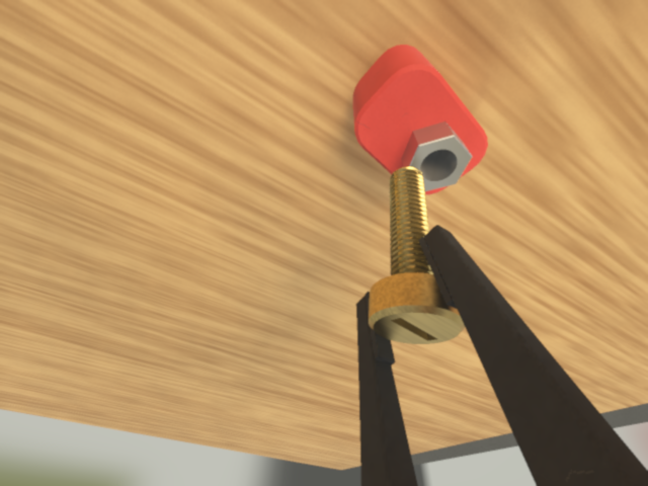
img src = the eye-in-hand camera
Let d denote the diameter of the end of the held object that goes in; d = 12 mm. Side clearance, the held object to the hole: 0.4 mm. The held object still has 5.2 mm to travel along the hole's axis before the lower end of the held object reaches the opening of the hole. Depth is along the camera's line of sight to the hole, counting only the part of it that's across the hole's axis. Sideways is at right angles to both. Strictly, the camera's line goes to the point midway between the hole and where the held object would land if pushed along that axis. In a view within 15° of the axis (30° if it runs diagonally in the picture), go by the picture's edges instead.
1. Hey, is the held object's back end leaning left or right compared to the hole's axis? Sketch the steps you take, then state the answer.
Tip at (406, 179)
50 mm back along its center line: (413, 308)
If it were straight, that would be at (439, 291)
The difference has a component of 32.5 px left
At about 4.2 px/mm, that's 32.5 / 4.2 = 7.7 mm
Its back end leans asin(7.7 / 50) = 9° that way, so its tip points right
=> left
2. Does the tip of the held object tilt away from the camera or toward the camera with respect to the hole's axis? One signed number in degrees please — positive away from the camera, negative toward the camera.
-6
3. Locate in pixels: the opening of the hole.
(438, 166)
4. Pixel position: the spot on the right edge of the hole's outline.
(456, 158)
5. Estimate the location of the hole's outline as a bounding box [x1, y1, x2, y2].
[420, 149, 457, 181]
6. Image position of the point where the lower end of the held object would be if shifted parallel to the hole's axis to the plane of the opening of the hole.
(403, 171)
